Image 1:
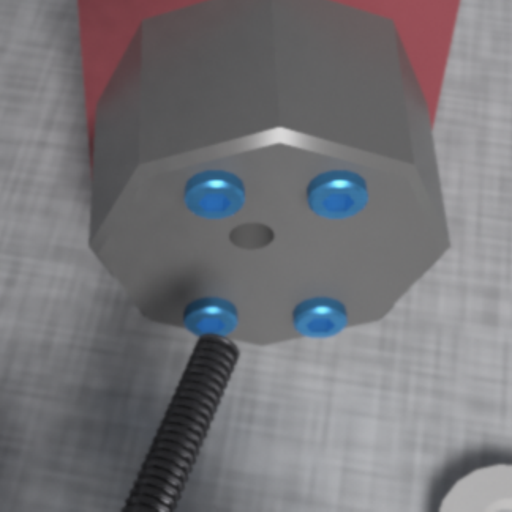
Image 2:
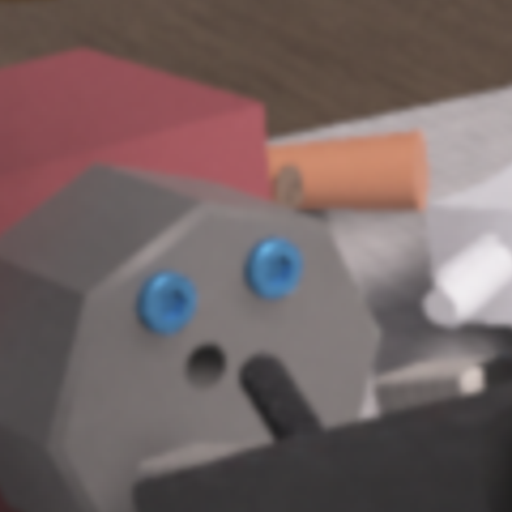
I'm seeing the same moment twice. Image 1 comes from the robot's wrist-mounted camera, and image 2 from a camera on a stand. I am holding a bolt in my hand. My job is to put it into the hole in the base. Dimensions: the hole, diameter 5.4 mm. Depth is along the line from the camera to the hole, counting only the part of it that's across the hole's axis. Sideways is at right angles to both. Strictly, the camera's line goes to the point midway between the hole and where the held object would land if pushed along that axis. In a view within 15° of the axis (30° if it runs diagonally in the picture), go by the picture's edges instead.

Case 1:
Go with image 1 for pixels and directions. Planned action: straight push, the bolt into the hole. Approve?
No. Tilt the bolt's rear end 21° right, pivoting on its tip. Shift the bolt 4 mm right and 5 mm away from the camera. Then guide it straight in.
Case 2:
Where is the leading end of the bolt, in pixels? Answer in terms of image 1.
(219, 346)
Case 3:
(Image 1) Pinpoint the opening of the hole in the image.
(251, 236)
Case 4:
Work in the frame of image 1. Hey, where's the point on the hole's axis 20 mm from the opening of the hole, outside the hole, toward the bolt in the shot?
(258, 383)
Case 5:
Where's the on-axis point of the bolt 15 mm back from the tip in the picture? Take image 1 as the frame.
(167, 465)
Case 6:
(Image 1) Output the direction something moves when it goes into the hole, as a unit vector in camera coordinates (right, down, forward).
[0.00, -0.75, 0.66]
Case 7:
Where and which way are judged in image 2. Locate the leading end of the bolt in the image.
(260, 374)
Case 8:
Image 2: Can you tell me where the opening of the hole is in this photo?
(205, 366)
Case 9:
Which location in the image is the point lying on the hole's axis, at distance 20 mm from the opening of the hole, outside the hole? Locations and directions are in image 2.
(306, 411)
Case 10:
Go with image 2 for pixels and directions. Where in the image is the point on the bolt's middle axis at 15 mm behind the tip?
(291, 422)
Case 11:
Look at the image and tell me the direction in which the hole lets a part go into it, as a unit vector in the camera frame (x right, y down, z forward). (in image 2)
[-0.67, -0.10, 0.73]
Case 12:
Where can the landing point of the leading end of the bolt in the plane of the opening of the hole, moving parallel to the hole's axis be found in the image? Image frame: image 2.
(167, 333)
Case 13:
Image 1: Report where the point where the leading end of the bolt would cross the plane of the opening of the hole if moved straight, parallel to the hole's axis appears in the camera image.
(216, 209)
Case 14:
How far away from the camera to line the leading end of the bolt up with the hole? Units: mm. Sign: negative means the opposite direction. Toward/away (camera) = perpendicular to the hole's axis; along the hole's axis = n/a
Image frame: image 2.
7
